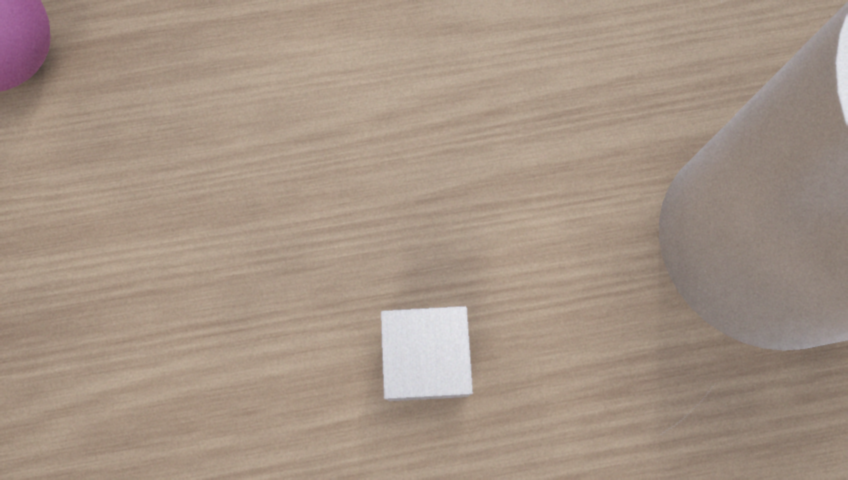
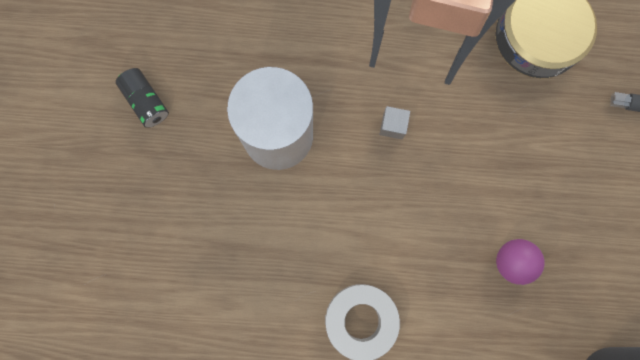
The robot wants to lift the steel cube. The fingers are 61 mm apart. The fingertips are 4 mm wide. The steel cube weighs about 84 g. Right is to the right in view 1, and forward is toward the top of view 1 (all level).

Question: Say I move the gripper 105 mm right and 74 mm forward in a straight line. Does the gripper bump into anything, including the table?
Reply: Yes.
